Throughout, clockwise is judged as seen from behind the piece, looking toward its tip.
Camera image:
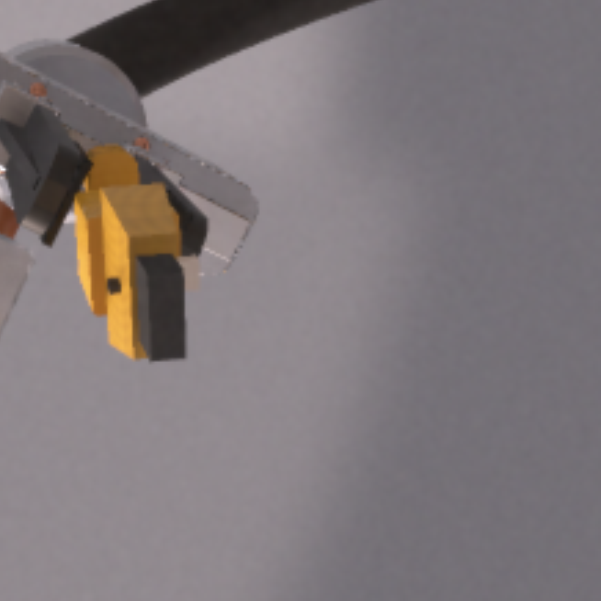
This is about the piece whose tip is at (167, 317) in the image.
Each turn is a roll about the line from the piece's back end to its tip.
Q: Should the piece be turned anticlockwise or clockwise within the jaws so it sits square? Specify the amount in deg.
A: 30° anticlockwise
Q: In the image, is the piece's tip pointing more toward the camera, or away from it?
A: toward
